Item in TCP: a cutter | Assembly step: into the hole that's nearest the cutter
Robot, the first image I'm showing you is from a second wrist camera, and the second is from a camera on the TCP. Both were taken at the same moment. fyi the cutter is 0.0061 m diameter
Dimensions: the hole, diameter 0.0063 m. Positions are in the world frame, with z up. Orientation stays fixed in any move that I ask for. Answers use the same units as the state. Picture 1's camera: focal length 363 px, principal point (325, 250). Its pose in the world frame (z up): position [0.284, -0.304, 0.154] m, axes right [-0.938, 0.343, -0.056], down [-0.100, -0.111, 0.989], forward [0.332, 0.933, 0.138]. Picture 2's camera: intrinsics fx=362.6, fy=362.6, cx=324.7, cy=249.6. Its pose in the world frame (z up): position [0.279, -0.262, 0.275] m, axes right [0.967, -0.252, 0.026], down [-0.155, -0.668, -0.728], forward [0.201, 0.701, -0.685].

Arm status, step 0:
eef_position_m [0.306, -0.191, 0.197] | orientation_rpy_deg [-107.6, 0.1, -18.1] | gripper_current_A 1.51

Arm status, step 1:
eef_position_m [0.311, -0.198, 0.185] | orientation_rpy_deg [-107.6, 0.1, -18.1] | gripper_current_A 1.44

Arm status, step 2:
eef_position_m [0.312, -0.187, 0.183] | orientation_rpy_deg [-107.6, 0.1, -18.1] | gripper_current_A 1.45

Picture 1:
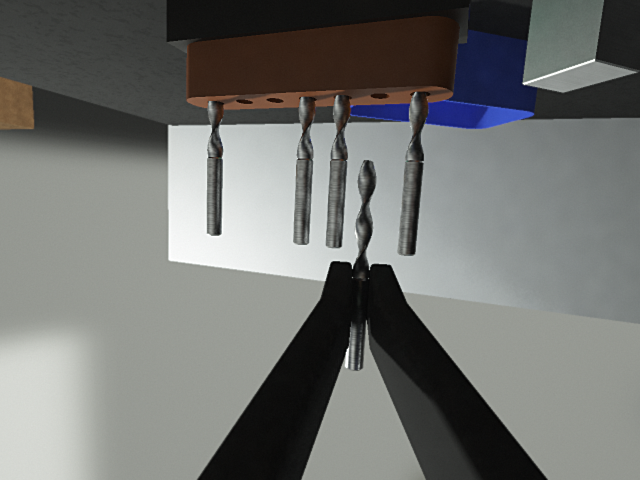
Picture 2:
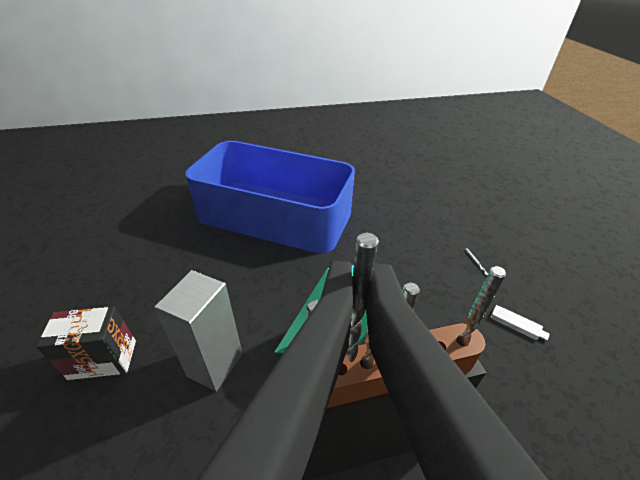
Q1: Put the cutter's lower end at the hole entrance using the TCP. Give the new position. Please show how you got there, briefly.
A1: Now at [0.312, -0.187, 0.183]
Move by [-0.001, 0.006, -0.022]
x: 0.312 - 0.001 = 0.311
y: -0.187 + 0.006 = -0.181
z: 0.183 - 0.022 = 0.161
So: [0.311, -0.181, 0.161]

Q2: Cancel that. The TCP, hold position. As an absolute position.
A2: [0.312, -0.187, 0.183]

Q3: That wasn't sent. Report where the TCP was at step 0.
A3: [0.306, -0.191, 0.197]

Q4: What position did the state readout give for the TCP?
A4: [0.312, -0.187, 0.183]
